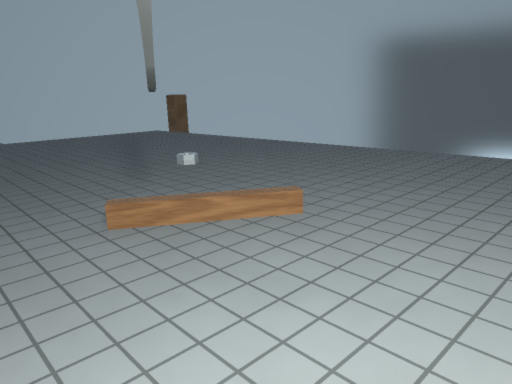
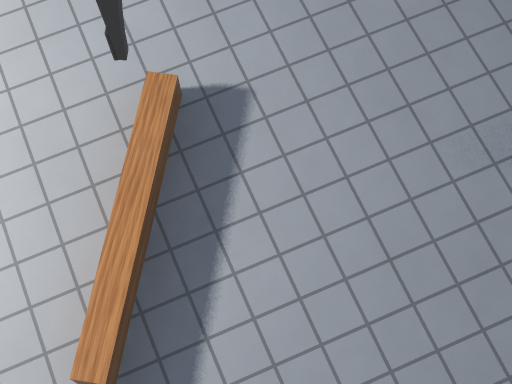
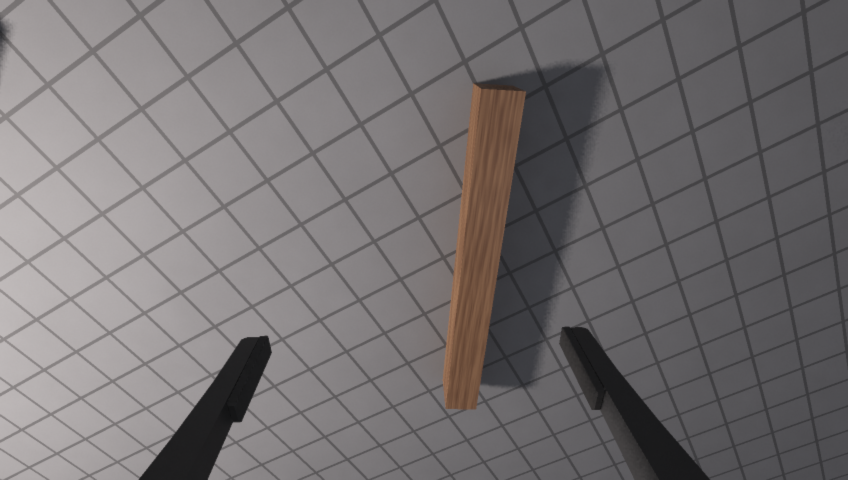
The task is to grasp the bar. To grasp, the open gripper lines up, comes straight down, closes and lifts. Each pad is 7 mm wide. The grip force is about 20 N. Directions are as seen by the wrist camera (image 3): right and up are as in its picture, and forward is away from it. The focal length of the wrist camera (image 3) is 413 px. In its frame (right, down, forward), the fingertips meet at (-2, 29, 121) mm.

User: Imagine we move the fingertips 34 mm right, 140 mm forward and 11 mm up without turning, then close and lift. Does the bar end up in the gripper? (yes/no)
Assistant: yes
